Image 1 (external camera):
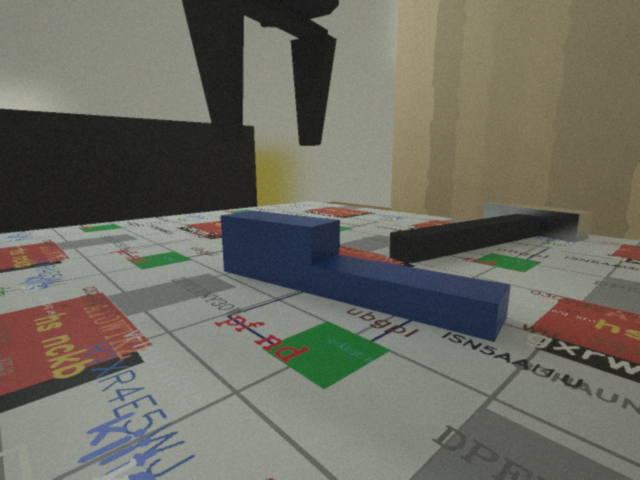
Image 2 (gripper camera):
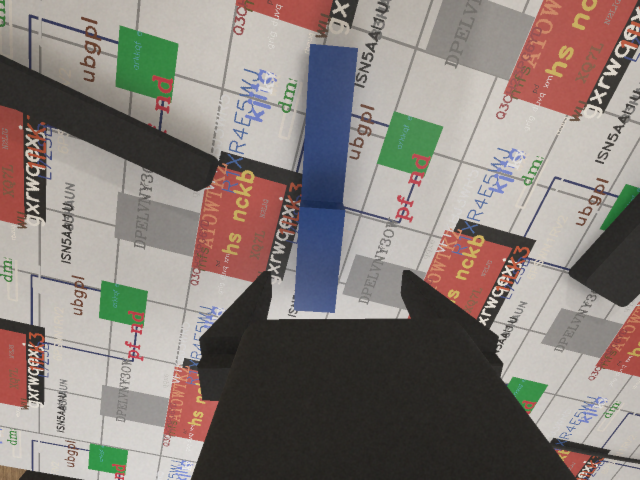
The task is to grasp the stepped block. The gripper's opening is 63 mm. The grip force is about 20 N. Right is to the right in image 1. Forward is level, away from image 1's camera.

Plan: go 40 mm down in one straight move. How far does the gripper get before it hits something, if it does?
All the way
